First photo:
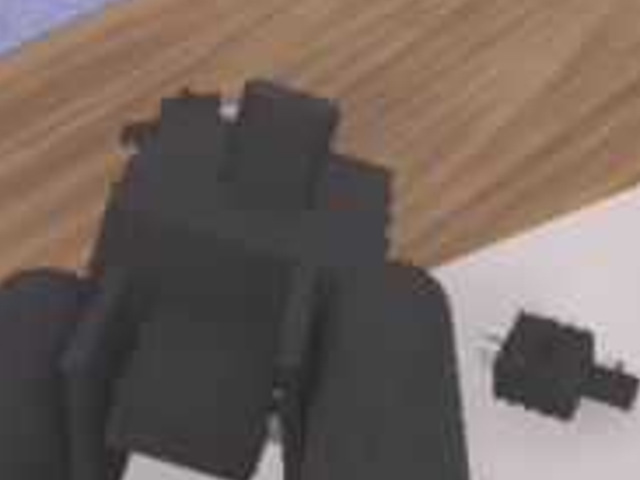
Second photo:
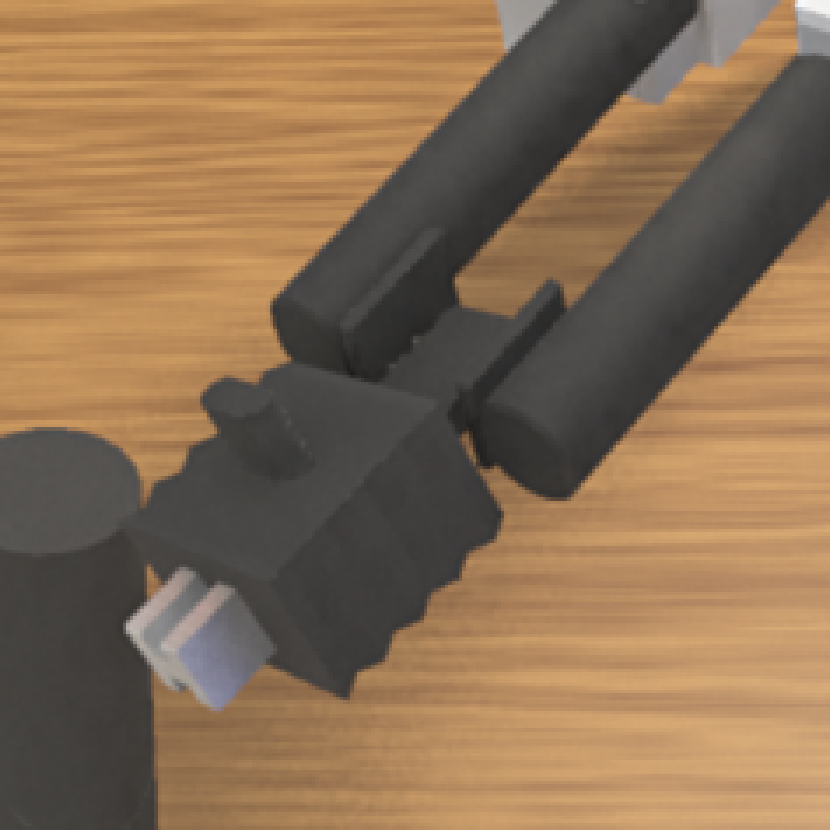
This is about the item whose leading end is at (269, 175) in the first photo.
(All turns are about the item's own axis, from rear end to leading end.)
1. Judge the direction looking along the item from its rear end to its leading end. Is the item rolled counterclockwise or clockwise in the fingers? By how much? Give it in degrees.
20° clockwise
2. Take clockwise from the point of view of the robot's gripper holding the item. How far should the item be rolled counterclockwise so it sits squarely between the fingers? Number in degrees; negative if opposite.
20
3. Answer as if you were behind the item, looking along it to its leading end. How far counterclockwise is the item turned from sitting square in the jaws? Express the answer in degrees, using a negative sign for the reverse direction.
-20
